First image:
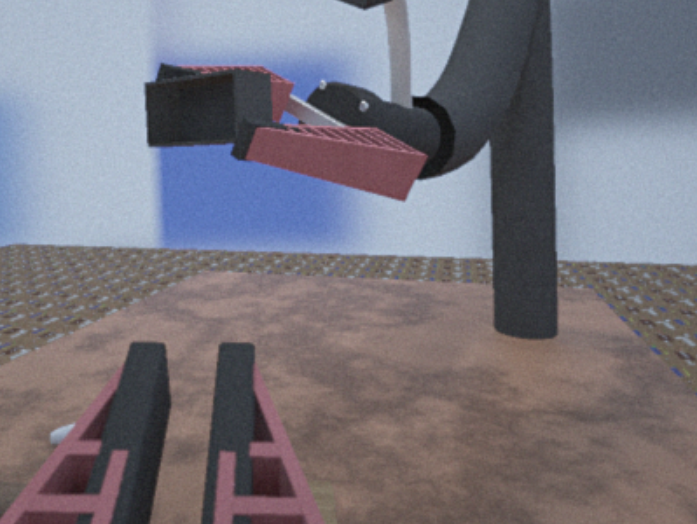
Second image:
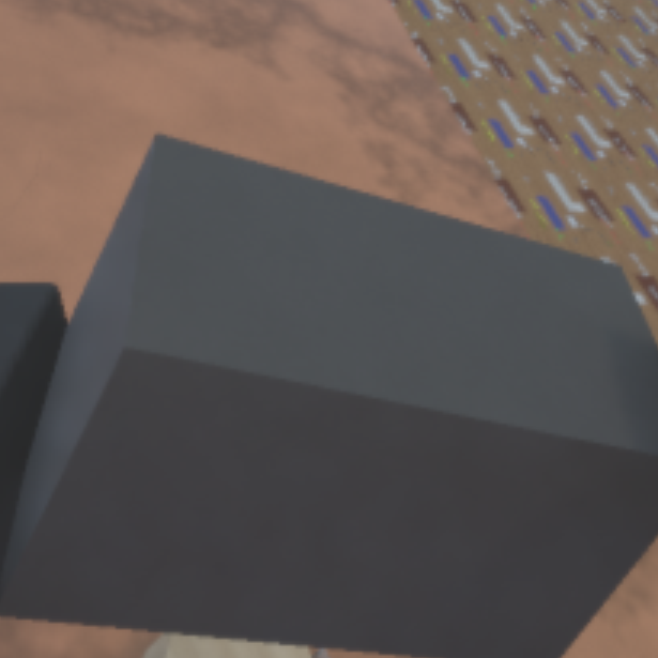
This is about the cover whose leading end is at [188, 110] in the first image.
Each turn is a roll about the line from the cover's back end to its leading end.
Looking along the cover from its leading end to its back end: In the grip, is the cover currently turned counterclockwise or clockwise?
Counterclockwise
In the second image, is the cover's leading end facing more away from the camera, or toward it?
Away
